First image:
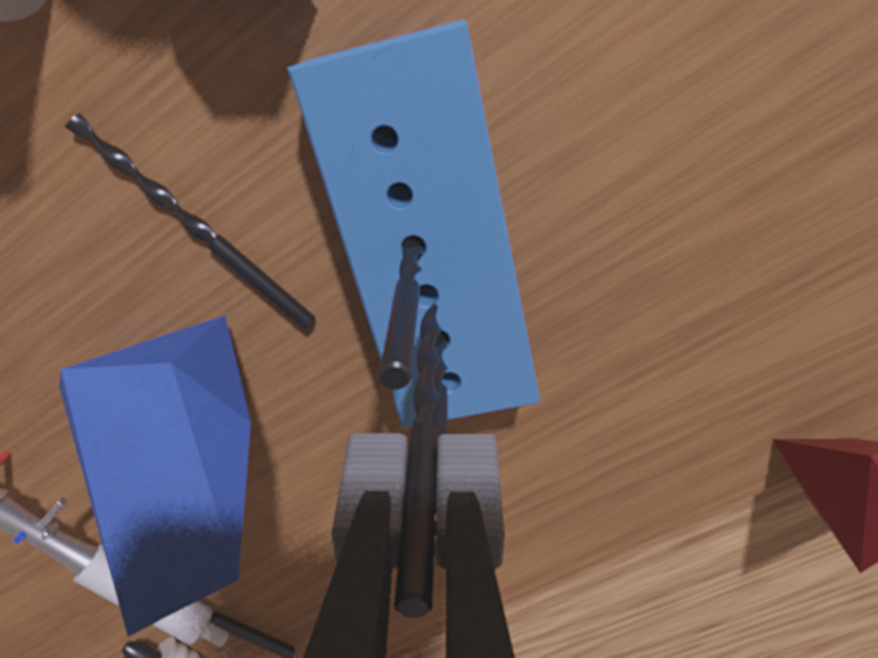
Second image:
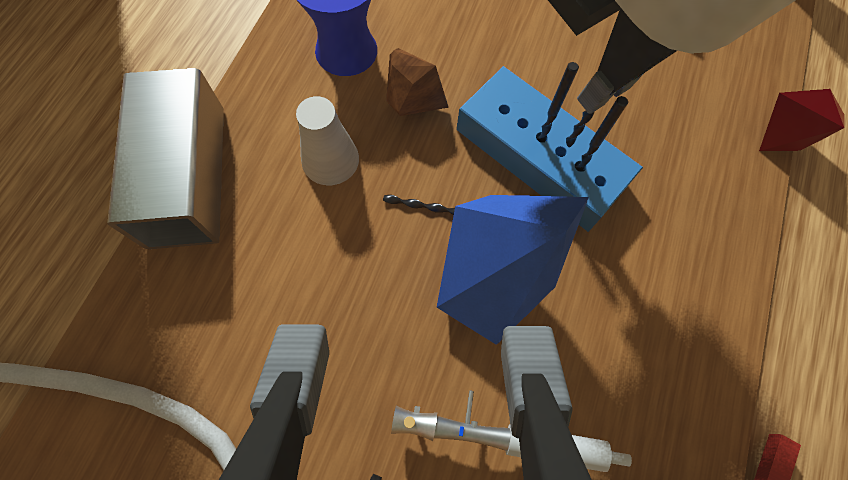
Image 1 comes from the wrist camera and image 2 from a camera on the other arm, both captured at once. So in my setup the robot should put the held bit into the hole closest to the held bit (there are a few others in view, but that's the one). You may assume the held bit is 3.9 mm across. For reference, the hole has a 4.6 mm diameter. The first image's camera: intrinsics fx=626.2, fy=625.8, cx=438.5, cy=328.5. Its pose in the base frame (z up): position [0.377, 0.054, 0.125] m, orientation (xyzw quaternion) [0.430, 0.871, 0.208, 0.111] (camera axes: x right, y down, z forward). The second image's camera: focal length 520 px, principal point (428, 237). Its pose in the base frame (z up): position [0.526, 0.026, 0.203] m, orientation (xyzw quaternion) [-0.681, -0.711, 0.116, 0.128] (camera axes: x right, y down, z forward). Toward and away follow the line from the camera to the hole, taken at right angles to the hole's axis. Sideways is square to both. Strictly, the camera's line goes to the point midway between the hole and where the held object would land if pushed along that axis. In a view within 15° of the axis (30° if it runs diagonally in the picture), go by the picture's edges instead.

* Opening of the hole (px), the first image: (426, 295)
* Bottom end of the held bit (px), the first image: (431, 312)
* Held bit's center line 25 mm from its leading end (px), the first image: (426, 395)
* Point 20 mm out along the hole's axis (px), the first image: (422, 346)
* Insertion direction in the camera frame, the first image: [0.01, -0.46, 0.89]
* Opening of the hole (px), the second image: (561, 151)
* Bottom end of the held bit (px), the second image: (568, 143)
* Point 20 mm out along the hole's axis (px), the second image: (575, 124)
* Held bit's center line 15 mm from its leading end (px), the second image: (580, 124)
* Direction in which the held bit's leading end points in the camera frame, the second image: [-0.05, 0.29, 0.96]
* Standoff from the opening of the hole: 6 mm
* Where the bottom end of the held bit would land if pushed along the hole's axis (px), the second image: (564, 151)
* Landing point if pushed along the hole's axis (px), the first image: (432, 298)

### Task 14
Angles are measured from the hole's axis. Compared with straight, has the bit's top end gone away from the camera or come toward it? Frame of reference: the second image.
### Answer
Toward

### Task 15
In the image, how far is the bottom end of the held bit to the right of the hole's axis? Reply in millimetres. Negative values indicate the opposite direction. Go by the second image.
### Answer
1

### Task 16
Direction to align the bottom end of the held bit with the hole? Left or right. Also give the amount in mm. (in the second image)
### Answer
1 mm left

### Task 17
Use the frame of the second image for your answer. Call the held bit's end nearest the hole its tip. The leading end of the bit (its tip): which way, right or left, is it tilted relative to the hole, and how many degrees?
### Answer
Left, 2.9°

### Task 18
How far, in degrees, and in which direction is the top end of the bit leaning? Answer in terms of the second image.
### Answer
2.9° to the right

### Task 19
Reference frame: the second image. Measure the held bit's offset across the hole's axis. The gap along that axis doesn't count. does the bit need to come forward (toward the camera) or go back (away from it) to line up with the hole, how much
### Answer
forward, 1 mm

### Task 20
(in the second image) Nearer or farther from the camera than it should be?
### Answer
farther
